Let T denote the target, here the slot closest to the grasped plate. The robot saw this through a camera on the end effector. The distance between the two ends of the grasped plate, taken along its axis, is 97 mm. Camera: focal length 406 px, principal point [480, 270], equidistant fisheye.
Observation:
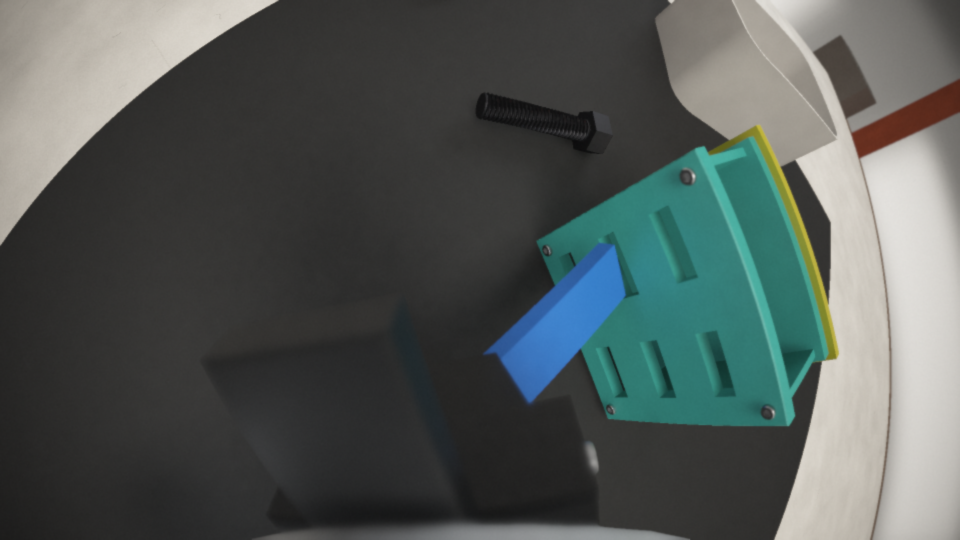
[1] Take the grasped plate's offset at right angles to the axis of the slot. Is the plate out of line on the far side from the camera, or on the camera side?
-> On the camera side, 2 mm.
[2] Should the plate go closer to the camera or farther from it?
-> Farther
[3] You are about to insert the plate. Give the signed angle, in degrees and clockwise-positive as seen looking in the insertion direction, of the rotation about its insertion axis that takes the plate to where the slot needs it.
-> -27.0°
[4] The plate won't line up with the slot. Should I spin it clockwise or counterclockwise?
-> Spin it 27.0° counterclockwise.
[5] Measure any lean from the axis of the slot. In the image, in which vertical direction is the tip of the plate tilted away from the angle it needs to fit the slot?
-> Up
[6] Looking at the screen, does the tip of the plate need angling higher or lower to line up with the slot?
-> Lower
